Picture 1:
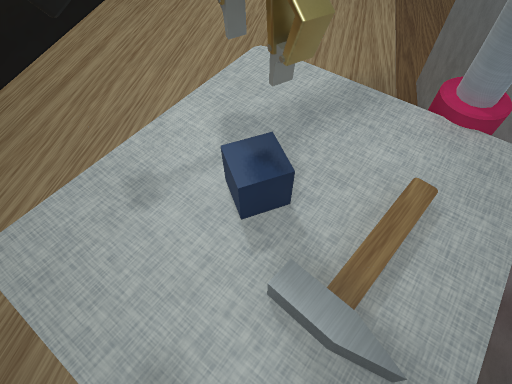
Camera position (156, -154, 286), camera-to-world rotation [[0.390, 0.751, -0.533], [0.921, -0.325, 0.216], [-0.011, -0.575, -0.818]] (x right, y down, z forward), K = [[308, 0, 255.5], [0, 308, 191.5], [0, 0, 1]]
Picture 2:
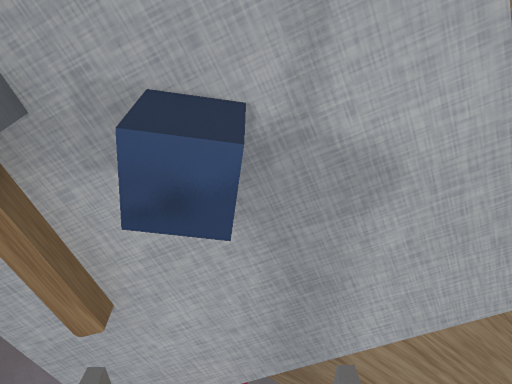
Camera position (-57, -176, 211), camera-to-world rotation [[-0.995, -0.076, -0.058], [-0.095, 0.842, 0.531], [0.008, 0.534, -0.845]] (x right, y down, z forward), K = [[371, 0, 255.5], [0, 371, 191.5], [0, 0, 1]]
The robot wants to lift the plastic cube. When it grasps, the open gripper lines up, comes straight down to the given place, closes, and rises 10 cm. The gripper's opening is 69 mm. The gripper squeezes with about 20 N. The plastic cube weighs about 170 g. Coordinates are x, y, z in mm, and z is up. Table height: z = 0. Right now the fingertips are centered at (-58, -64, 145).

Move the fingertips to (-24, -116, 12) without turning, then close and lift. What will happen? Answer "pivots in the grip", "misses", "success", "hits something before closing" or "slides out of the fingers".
slides out of the fingers

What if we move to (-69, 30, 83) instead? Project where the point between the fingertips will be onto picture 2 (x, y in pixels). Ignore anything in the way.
(240, 371)

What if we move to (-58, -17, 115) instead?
(222, 376)
